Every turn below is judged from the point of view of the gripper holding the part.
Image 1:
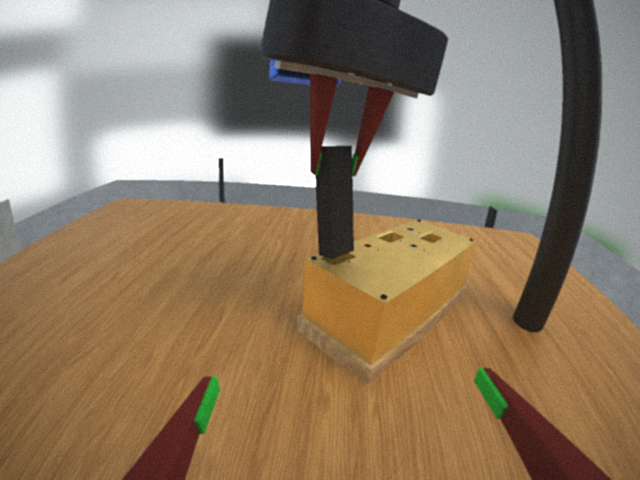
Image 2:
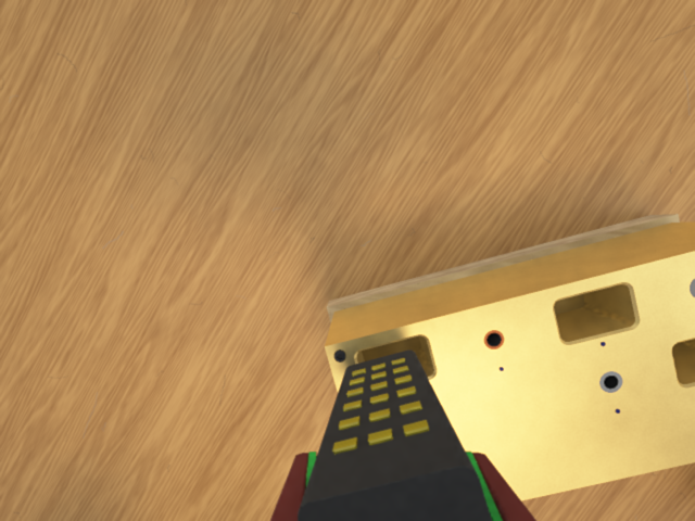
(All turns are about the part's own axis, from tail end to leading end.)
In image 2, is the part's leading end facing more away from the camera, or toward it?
Away
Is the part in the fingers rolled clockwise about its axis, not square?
No
